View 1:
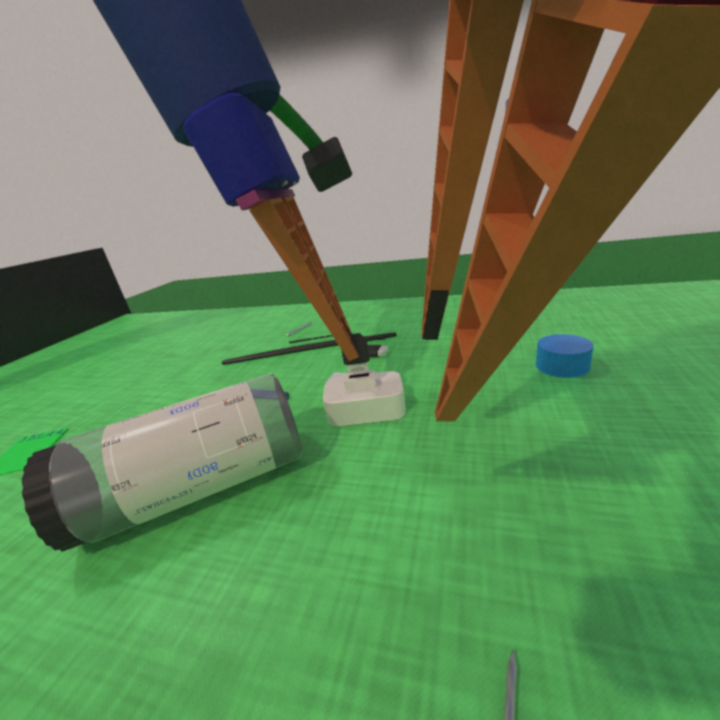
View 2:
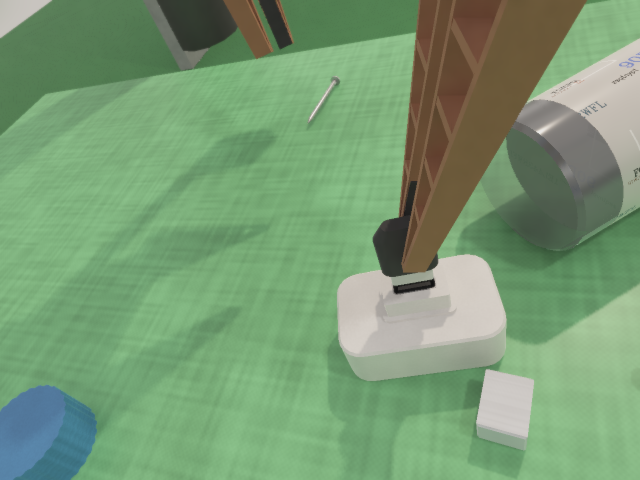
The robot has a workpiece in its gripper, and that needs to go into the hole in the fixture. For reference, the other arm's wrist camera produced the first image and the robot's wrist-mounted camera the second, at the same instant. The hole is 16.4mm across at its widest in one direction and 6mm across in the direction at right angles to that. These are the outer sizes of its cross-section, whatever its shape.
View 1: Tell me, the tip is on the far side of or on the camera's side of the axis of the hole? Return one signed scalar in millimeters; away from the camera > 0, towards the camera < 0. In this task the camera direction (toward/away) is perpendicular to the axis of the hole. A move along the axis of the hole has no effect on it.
0
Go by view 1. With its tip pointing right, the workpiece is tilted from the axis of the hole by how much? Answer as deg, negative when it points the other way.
0
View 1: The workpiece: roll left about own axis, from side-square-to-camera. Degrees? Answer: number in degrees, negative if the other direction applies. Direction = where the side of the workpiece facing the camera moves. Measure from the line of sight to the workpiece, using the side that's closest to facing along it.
4
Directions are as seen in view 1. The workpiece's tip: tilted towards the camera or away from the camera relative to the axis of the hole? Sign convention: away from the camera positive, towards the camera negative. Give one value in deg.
0
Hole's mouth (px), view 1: [359, 375]
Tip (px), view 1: [358, 370]
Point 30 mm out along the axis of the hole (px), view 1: [353, 341]
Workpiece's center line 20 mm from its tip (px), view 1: [354, 347]
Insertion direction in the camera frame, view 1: [0.14, 0.89, 0.44]
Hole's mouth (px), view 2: [413, 284]
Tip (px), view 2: [412, 277]
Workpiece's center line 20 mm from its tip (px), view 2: [404, 243]
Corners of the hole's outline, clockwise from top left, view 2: [392, 282], [433, 275], [436, 287], [394, 294]
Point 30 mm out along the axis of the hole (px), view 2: [402, 234]
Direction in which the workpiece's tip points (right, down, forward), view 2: [0.29, 0.65, 0.71]
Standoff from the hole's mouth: 5 mm
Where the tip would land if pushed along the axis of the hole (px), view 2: [414, 284]
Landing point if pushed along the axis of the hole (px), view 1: [359, 375]
